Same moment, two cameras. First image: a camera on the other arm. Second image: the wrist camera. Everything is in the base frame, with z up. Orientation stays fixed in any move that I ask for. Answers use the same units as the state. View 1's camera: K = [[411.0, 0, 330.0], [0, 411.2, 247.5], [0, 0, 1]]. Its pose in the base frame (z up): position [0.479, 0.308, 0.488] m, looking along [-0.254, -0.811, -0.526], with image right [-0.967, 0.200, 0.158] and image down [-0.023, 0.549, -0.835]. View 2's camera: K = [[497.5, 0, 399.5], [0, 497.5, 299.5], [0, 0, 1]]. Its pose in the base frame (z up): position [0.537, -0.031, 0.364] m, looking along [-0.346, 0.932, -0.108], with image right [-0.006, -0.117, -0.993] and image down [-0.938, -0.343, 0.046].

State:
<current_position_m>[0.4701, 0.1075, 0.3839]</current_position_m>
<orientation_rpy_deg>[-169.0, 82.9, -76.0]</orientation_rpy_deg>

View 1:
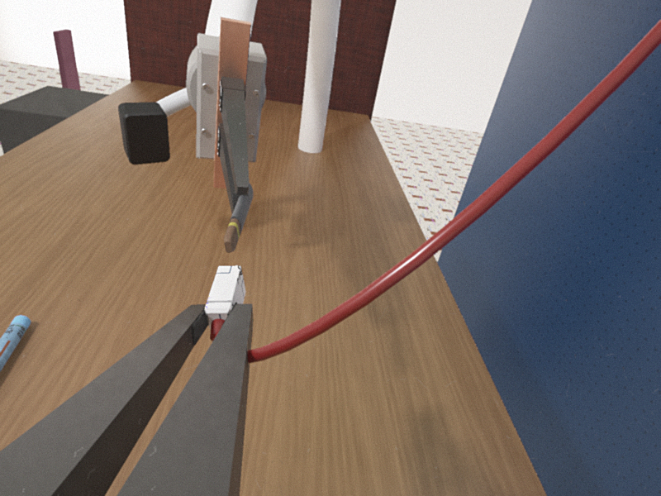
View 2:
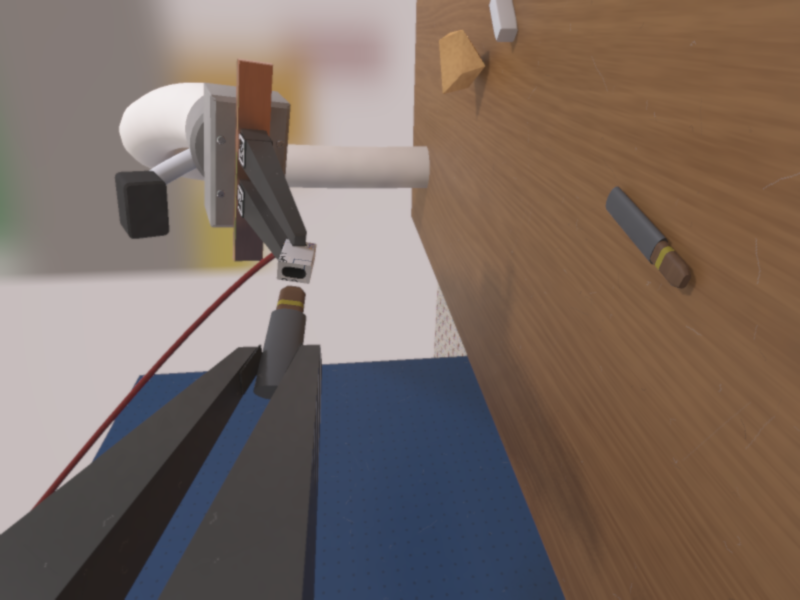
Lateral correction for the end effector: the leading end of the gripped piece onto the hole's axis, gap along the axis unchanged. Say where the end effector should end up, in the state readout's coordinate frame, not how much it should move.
[0.4639, 0.1089, 0.3879]
